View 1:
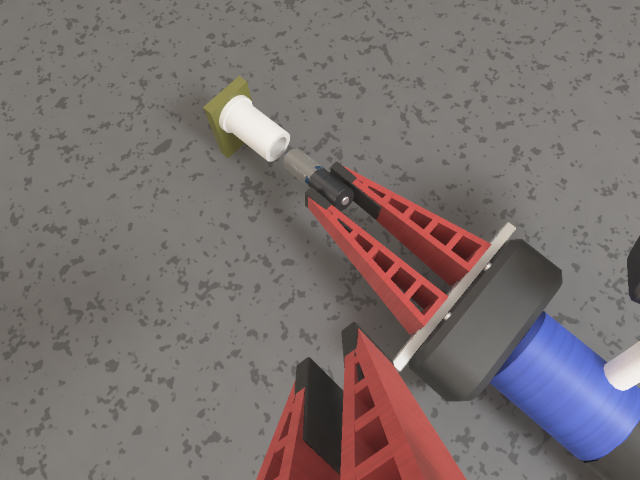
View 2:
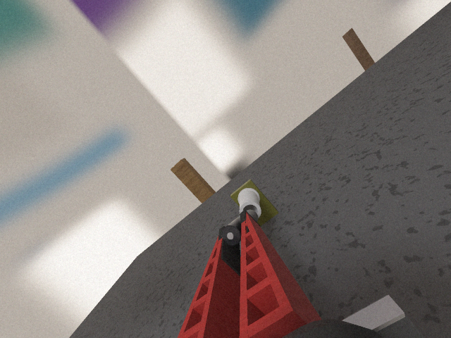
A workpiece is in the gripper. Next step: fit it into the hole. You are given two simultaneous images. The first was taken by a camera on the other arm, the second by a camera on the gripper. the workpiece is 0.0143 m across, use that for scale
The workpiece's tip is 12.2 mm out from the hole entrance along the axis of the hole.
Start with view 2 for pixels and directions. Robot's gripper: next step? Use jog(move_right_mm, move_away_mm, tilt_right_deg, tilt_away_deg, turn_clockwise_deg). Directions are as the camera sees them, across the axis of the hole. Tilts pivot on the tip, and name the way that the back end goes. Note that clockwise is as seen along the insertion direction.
jog(0.2, 0.0, 17, 12, 0)

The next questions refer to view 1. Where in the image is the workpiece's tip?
x=292, y=158

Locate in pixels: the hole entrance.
x=278, y=147

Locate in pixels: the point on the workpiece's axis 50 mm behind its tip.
x=344, y=200

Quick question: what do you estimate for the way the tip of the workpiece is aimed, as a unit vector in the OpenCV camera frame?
[-0.60, -0.54, 0.59]

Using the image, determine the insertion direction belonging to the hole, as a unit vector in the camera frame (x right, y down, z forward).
[-0.75, -0.61, 0.26]

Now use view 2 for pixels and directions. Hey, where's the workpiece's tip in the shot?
x=250, y=217

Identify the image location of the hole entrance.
x=250, y=211

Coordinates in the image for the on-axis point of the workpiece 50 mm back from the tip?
x=230, y=235

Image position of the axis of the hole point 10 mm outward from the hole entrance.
x=250, y=216

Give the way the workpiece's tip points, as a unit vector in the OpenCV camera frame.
[0.37, -0.07, 0.93]

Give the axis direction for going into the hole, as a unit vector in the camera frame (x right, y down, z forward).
[0.05, -0.24, 0.97]

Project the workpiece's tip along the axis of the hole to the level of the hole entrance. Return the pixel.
x=250, y=211

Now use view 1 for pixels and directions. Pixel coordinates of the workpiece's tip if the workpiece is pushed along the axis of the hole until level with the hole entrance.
x=278, y=147
